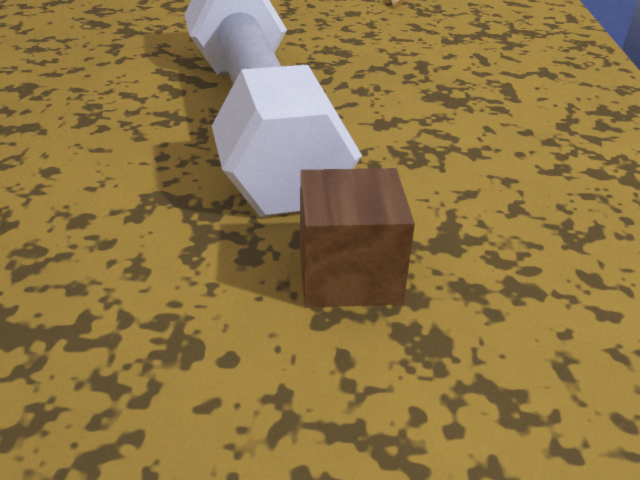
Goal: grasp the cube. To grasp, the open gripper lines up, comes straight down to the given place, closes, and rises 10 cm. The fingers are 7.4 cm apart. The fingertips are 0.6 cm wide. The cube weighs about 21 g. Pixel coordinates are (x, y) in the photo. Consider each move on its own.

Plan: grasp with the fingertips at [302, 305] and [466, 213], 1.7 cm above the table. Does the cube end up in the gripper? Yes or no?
No

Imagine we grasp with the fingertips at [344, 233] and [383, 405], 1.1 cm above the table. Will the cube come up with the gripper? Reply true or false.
false

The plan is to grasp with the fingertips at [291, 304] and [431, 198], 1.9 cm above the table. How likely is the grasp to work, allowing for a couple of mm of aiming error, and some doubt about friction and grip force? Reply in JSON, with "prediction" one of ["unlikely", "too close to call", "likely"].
{"prediction": "unlikely"}

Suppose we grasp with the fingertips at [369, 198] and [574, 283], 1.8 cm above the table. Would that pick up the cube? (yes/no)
no

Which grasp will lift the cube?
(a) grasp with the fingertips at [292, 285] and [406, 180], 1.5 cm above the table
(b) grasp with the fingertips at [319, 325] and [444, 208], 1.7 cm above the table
(a)

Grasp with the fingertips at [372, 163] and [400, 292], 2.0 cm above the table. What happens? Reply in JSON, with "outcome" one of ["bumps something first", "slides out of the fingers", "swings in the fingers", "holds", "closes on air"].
{"outcome": "holds"}
